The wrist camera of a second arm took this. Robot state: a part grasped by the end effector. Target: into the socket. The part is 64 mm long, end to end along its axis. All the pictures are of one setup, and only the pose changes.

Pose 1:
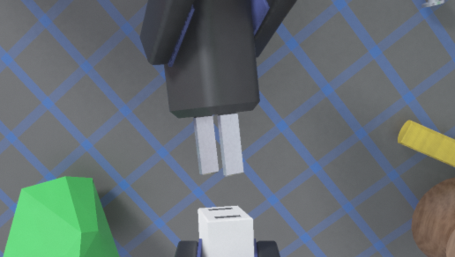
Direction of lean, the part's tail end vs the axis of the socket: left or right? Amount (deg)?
left, 4 degrees
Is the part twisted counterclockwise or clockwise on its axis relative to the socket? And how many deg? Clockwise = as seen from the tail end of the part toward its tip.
counterclockwise, 26 degrees
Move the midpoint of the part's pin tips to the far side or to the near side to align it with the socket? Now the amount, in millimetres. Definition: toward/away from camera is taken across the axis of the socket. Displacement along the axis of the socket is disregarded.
near side, 2.2 mm
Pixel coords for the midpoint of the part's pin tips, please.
[221, 174]
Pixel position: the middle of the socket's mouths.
[224, 212]
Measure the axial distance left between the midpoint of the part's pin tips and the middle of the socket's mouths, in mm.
11.5 mm

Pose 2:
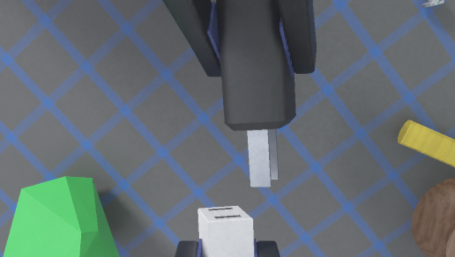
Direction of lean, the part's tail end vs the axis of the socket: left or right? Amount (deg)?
left, 2 degrees
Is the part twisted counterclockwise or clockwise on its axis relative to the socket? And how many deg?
clockwise, 26 degrees
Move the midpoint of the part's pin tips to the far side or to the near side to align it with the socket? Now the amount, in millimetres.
near side, 12.7 mm
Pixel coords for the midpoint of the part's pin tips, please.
[265, 183]
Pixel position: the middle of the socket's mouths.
[224, 212]
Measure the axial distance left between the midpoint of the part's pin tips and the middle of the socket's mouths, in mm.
6.8 mm

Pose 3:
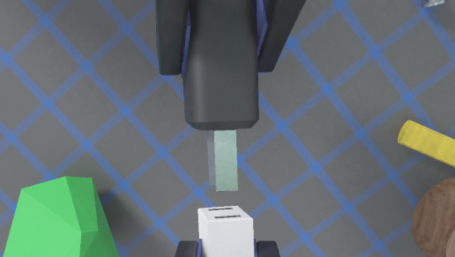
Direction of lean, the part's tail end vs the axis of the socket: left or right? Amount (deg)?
0 degrees
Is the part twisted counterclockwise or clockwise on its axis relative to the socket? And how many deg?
0 degrees
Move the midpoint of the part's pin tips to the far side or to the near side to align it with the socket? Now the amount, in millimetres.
0.0 mm
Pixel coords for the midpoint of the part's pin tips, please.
[223, 188]
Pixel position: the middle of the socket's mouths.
[224, 212]
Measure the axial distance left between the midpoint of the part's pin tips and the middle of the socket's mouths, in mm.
7.5 mm

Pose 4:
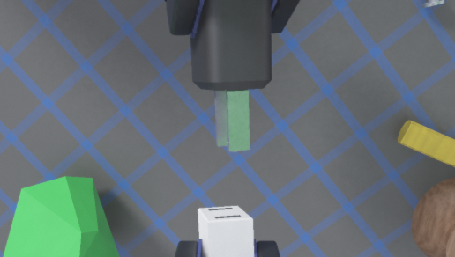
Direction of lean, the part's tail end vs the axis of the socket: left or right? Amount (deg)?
0 degrees
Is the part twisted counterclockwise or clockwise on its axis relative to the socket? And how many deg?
counterclockwise, 6 degrees
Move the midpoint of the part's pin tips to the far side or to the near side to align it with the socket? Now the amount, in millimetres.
near side, 5.9 mm
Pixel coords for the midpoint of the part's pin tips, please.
[232, 148]
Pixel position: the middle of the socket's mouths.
[224, 212]
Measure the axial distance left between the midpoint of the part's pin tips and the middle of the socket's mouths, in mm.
18.8 mm

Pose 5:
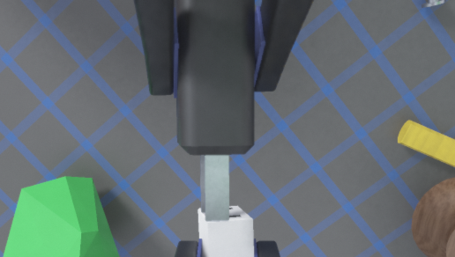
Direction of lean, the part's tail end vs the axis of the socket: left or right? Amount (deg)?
right, 2 degrees
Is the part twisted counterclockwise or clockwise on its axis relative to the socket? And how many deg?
clockwise, 3 degrees
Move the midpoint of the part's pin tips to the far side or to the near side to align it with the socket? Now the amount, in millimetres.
far side, 15.1 mm
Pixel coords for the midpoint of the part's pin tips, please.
[214, 217]
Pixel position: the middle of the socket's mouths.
[224, 212]
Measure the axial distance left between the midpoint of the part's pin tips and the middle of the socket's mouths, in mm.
1.8 mm

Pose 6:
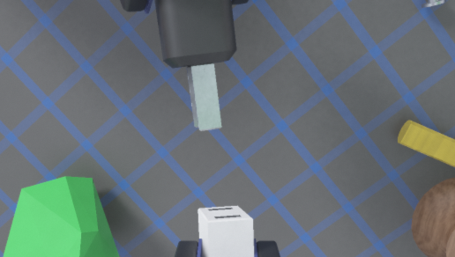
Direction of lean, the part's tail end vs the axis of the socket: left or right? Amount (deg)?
left, 5 degrees
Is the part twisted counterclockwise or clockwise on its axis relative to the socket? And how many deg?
clockwise, 1 degree
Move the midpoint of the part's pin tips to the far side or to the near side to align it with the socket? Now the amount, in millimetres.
far side, 2.0 mm
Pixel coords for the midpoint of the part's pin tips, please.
[207, 127]
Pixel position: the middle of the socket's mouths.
[224, 212]
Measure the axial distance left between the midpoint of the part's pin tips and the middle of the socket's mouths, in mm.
25.8 mm

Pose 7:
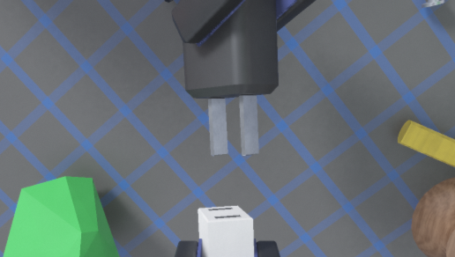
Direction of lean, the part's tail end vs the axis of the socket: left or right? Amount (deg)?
left, 1 degree
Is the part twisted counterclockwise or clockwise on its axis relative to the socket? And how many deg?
counterclockwise, 38 degrees
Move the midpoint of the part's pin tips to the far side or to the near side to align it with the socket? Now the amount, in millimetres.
near side, 6.1 mm
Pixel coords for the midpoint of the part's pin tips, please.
[234, 155]
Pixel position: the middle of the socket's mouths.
[224, 212]
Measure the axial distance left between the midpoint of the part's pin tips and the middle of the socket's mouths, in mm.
16.7 mm

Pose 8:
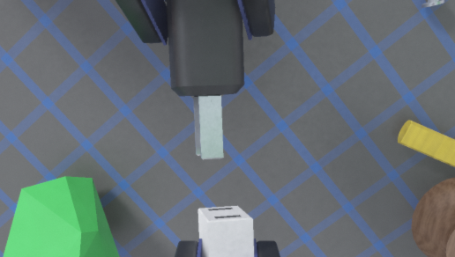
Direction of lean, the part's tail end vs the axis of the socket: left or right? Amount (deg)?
0 degrees
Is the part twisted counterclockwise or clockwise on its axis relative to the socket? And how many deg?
clockwise, 1 degree
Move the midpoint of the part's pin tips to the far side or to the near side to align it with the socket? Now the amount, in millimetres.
far side, 0.5 mm
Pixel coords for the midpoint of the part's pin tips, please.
[209, 156]
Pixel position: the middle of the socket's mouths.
[224, 212]
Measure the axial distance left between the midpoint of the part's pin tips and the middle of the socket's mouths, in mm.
17.1 mm
